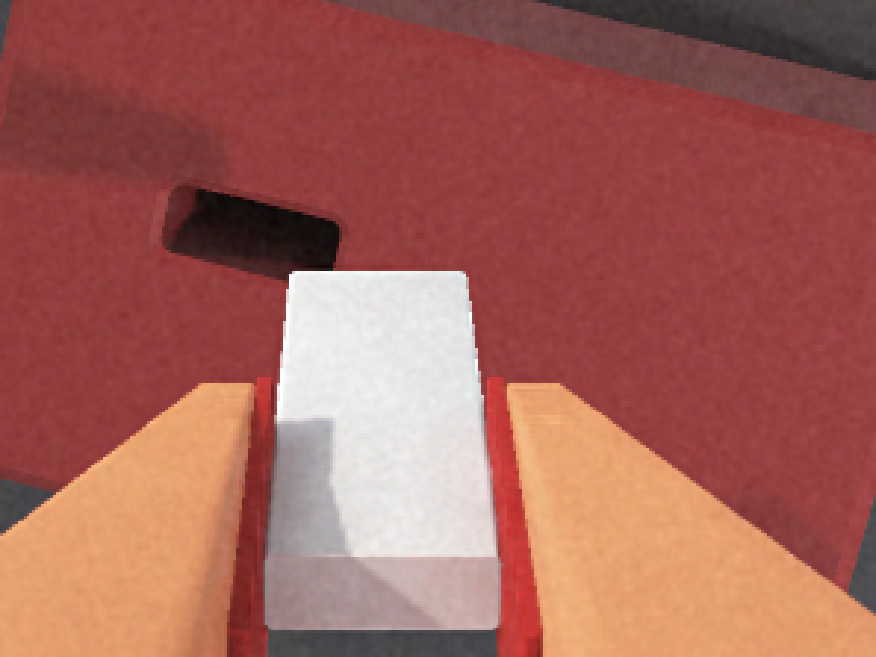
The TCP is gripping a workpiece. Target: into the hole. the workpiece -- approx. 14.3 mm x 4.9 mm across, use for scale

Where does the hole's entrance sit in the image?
[248, 238]
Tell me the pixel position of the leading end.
[378, 300]
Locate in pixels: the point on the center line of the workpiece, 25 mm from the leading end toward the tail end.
[379, 397]
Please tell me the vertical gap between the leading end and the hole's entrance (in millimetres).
21.3
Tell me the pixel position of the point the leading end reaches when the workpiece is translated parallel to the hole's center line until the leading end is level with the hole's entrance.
[414, 252]
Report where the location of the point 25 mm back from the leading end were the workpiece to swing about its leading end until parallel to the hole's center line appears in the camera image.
[326, 368]
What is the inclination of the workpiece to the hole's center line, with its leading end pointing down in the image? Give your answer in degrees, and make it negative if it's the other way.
-5
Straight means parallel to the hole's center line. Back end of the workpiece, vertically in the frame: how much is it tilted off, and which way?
5°, down
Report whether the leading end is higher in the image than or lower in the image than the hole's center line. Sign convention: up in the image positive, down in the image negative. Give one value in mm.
-0.9
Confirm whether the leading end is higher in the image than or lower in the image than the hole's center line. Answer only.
lower
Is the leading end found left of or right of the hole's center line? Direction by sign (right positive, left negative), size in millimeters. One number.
14.8
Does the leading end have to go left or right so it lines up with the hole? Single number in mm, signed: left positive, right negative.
14.8
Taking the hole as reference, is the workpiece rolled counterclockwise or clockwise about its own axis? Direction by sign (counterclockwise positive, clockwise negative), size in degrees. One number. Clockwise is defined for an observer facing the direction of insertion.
12
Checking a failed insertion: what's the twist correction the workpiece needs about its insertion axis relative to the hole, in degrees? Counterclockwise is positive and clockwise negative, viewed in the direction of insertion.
-12°
